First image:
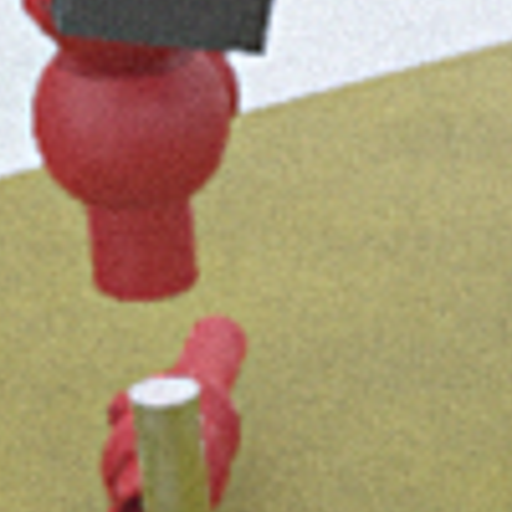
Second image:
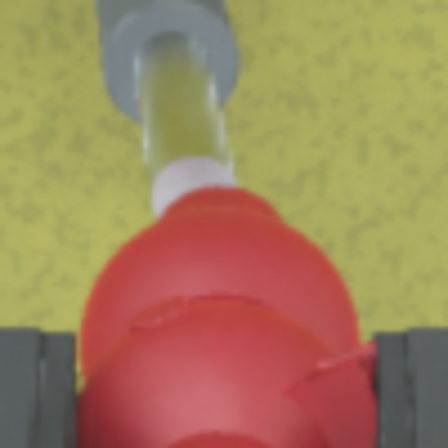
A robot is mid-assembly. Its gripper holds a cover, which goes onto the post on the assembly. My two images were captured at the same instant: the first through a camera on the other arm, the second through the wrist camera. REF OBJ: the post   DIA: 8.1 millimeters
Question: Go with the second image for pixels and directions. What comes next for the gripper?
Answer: Swing the cover's rear end 4 degrees to the right, pivoting on its leading end. Shift the cover 1.3 mm to the left. Then push it straight on.
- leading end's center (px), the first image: (146, 281)
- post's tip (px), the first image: (164, 390)
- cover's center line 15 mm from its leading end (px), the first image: (134, 159)
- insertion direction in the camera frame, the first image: [0.04, 0.87, 0.49]
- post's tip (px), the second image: (195, 196)
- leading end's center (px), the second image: (220, 249)
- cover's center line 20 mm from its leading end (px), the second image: (219, 348)
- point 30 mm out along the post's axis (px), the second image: (220, 333)
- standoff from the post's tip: 13.3 mm
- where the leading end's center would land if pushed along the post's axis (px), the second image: (208, 193)
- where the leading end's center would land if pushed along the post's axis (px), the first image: (159, 387)
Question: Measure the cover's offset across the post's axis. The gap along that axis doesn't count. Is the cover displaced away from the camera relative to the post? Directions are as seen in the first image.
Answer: Yes
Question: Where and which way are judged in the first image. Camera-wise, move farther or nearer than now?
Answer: Nearer
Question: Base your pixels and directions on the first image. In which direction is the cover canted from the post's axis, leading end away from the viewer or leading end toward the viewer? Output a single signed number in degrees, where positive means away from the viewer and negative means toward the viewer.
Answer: 4
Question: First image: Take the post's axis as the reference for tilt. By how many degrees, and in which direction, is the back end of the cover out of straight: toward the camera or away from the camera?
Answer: 4°, toward the camera
